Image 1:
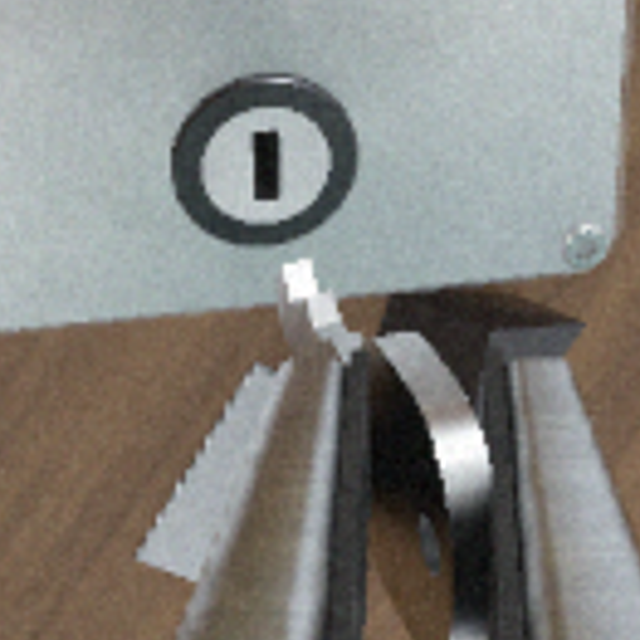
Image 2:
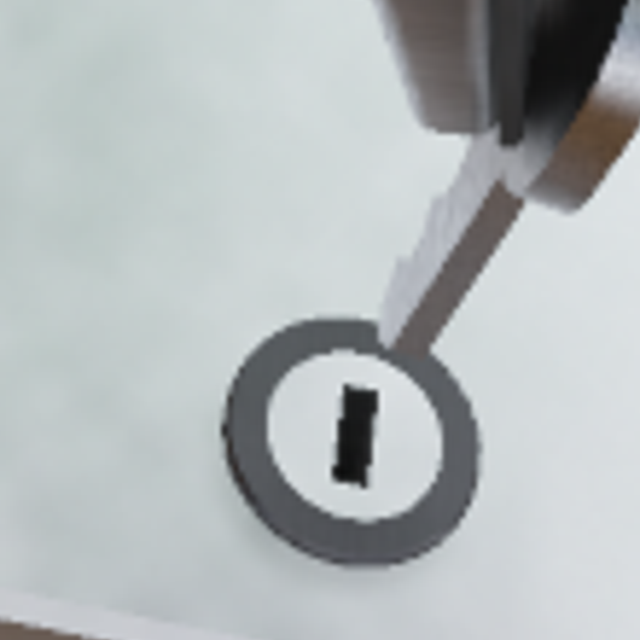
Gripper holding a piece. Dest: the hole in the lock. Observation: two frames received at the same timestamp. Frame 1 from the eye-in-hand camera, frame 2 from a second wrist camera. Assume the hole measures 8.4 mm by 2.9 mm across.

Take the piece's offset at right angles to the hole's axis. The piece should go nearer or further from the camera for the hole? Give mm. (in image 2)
Further, 1.9 mm.
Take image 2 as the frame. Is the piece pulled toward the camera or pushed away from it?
pulled
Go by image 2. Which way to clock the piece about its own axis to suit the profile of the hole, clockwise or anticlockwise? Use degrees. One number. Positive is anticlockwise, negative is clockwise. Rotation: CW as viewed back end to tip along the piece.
0
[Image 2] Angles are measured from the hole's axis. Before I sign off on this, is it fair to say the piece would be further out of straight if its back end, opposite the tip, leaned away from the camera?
Yes
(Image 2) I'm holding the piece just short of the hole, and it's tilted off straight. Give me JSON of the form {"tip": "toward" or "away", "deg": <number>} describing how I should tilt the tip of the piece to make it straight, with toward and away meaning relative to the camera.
{"tip": "away", "deg": 8}
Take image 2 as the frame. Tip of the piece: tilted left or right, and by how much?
Left by 9°
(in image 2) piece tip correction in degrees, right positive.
9
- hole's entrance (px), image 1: (266, 165)
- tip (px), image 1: (288, 284)
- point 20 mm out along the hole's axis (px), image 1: (287, 267)
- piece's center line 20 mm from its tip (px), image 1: (356, 390)
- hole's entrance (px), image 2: (355, 436)
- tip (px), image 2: (396, 329)
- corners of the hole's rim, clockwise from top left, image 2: (343, 383), (379, 392), (367, 489), (331, 480)
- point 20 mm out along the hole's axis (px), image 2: (397, 304)
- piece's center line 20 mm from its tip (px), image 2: (503, 158)
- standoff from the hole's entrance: 20.0 mm
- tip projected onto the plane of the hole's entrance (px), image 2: (353, 458)
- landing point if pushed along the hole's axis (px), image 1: (267, 181)
